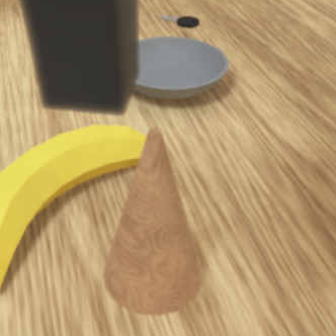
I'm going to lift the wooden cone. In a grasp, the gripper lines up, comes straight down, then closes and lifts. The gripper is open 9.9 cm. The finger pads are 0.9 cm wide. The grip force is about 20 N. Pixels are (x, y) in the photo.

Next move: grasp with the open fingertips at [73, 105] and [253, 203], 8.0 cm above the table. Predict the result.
It's held firmly, and lifts cleanly.
